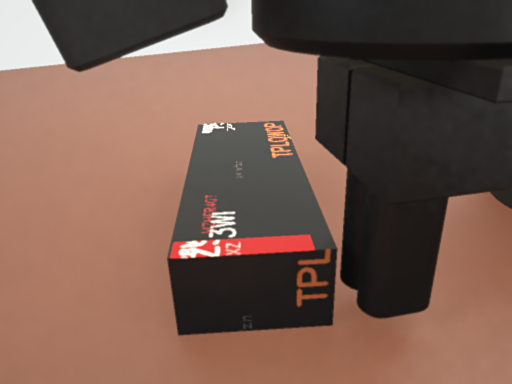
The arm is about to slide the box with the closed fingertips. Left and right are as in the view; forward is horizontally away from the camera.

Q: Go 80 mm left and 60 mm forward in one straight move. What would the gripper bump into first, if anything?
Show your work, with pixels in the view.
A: Path of the gripper's tip: [381, 291] to [175, 213]
Height above the table: 8 mm to 8 mm
After 7 mm, a finger hits the box at [325, 222].
Answer: The box
